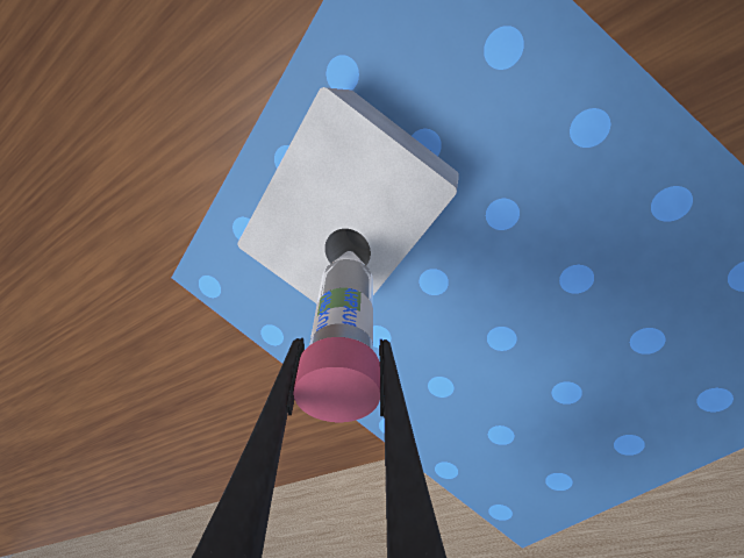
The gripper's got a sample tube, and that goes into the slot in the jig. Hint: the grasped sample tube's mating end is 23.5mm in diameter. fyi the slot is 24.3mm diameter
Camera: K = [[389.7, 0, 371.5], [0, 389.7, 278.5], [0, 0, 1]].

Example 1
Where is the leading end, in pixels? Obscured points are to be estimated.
(349, 256)

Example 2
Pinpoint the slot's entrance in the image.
(347, 251)

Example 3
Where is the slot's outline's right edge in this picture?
(370, 253)

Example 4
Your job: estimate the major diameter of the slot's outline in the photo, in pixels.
48

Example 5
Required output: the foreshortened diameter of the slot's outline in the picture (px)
43

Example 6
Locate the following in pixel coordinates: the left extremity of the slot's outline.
(324, 249)

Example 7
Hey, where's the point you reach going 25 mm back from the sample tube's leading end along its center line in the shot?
(347, 285)

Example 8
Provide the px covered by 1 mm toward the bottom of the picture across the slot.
1.8

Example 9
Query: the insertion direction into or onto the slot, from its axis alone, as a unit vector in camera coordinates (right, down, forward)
[0.22, -0.40, 0.89]

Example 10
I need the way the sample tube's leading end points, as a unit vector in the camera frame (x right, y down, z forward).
[0.00, -0.58, 0.81]

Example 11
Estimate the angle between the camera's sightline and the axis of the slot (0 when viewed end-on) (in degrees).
26

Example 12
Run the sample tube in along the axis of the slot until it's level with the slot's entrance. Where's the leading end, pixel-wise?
(350, 254)

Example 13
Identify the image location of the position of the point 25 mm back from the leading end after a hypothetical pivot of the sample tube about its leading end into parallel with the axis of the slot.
(334, 275)

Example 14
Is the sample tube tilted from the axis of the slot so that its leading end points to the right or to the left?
left

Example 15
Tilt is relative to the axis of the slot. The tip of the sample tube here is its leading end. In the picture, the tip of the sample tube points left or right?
left

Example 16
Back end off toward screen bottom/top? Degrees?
Toward screen bottom, 11°

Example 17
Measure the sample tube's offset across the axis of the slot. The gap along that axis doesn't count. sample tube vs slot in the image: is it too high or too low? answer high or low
low

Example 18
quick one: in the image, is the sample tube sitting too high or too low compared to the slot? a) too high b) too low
b

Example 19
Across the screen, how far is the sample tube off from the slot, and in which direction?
1.8 mm to the right

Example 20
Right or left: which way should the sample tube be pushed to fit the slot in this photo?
It should be pushed to the left.
